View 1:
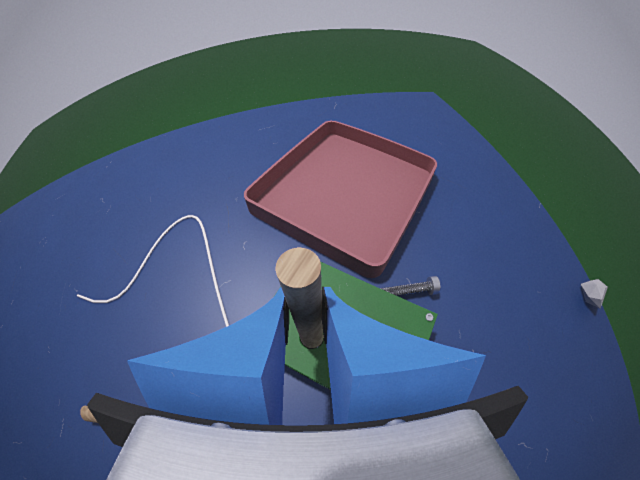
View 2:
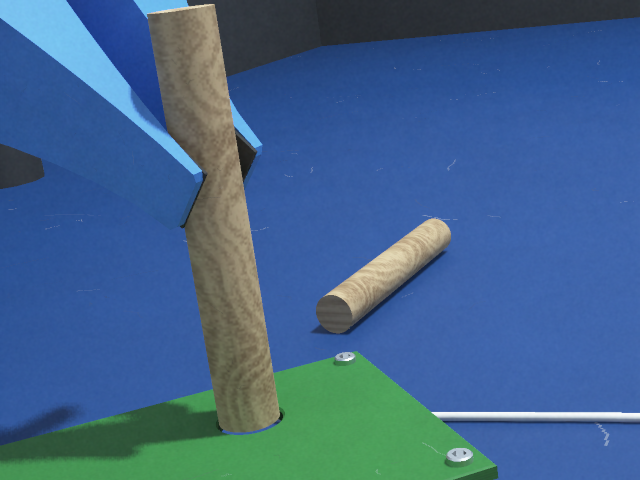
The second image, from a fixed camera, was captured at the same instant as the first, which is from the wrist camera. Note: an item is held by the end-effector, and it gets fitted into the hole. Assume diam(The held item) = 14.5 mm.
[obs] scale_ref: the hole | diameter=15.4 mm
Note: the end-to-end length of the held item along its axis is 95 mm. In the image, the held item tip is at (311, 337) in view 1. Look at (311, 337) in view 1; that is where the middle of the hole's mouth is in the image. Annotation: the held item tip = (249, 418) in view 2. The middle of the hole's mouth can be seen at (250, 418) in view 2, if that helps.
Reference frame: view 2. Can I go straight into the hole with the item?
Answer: Yes. It's lined up and straight, so slide it straight in.
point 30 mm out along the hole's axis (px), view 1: (308, 324)
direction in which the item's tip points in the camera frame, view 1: [0.02, 0.56, 0.83]
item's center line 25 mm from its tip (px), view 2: (232, 319)
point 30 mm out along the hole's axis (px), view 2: (230, 299)
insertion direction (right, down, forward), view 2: [0.14, 0.95, 0.27]
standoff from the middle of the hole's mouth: 0 mm
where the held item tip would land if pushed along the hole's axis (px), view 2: (249, 419)
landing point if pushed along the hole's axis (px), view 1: (311, 337)
